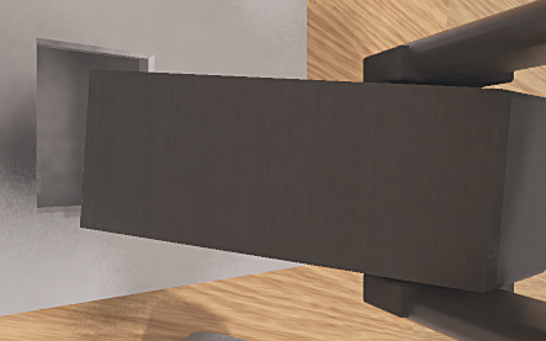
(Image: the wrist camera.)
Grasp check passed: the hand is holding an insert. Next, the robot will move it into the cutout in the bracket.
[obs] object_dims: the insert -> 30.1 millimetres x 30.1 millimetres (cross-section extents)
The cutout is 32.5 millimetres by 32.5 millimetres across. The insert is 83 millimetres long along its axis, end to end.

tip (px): (132, 149)
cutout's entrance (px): (99, 128)
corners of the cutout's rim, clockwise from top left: (40, 43), (151, 58), (151, 202), (40, 208)
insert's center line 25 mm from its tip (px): (233, 159)
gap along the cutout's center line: 0.010 m
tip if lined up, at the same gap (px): (136, 127)
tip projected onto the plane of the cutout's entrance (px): (95, 149)
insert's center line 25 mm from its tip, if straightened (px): (230, 148)
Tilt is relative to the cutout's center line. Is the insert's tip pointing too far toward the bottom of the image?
No
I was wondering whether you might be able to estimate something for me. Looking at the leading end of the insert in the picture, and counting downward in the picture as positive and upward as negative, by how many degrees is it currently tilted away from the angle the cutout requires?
-5.0°
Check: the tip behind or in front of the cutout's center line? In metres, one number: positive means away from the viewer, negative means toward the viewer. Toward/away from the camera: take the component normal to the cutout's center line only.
-0.002
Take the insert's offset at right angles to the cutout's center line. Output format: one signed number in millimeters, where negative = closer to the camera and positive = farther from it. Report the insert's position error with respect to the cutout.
-2
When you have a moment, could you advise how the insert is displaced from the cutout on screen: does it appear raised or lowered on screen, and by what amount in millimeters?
Lowered, 4 mm
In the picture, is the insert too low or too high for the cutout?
It's too low in the picture.
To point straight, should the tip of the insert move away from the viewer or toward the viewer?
away
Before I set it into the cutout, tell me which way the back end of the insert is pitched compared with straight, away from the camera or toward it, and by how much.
Away from the camera by 2.4°
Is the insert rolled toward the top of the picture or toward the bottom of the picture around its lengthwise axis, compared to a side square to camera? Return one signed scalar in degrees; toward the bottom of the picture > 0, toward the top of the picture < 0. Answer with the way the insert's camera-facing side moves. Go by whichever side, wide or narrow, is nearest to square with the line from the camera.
3.2
